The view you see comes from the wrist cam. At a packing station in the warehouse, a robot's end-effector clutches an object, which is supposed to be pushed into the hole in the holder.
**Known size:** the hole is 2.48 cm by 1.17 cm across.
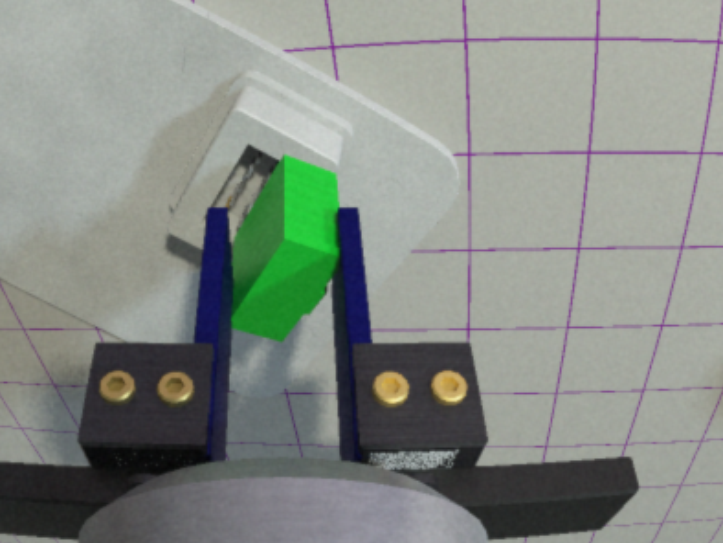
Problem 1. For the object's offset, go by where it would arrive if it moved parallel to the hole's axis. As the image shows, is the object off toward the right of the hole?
Yes
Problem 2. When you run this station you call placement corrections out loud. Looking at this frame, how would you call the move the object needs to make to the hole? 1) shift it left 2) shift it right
1
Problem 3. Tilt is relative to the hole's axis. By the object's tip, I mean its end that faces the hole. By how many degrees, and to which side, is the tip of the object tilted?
10° to the left
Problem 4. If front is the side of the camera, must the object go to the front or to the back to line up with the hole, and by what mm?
To the back, 6.6 mm.
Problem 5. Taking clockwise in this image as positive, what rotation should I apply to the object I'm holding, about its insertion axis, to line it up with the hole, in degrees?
+2°
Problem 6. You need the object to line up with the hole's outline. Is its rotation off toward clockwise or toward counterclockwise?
It's off toward counterclockwise.
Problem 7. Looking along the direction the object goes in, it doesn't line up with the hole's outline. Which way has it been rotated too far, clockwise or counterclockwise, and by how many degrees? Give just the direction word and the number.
counterclockwise 2
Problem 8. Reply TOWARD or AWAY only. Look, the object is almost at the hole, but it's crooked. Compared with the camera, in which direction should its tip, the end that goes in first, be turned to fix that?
AWAY
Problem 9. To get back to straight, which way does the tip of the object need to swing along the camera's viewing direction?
Away from the camera
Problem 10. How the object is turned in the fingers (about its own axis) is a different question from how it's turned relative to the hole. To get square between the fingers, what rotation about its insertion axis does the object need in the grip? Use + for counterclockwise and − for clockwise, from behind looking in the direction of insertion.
25°
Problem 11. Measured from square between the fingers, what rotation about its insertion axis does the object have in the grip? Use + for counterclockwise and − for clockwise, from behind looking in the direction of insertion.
-25°
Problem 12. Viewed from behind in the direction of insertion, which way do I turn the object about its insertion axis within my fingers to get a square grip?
Anticlockwise
